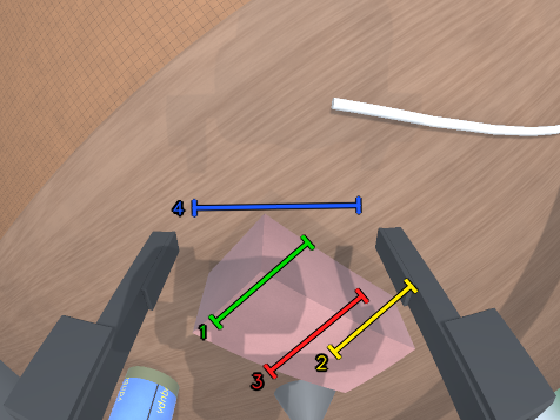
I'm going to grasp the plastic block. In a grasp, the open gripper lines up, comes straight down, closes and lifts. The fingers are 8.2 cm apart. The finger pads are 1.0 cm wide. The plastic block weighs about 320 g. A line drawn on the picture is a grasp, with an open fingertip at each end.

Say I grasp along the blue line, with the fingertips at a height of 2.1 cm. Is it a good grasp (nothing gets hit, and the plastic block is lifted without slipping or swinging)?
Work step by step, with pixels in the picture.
Open fingertips: [194, 208] and [358, 205]
Way in: clear.
Between the pads: nothing. They close 0.9 cm to the side of it.
Answer: No.
